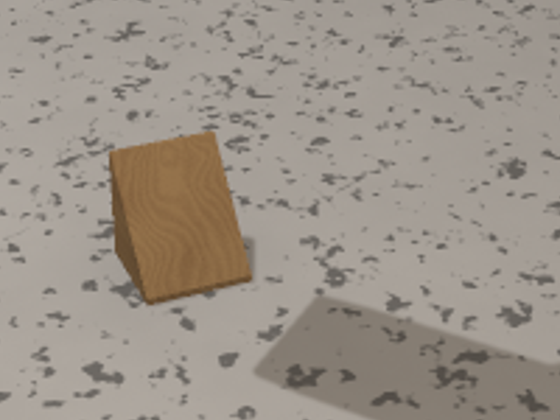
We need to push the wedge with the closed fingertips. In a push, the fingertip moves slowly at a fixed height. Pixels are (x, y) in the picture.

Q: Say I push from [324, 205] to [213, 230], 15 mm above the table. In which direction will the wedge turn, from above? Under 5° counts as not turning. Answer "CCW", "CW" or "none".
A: CW
